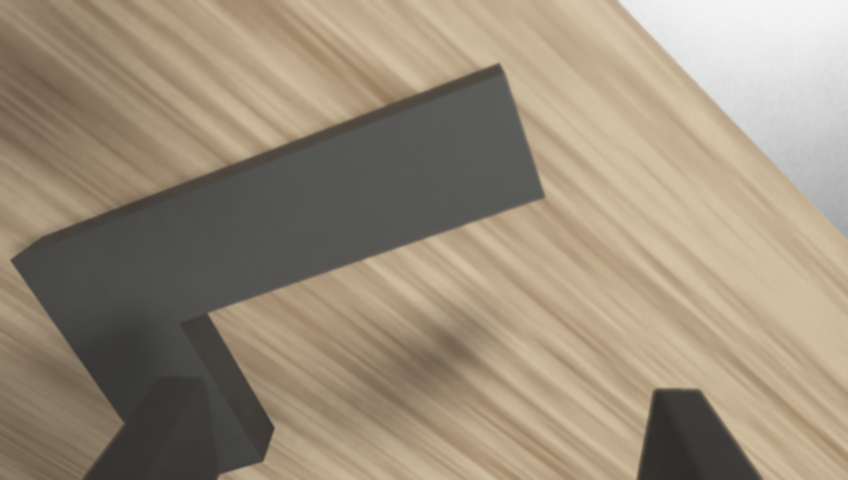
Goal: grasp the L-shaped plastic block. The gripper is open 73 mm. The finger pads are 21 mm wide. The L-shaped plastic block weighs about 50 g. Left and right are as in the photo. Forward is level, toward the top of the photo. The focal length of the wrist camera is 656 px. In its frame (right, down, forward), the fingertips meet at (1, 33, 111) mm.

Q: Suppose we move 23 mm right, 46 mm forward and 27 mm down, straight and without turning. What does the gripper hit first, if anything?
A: Nothing

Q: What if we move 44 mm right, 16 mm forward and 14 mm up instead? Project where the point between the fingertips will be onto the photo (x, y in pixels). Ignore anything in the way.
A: (739, 416)

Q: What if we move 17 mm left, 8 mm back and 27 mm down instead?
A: (347, 378)

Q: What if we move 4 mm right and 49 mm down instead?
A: (447, 295)

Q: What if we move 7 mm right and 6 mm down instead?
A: (469, 412)
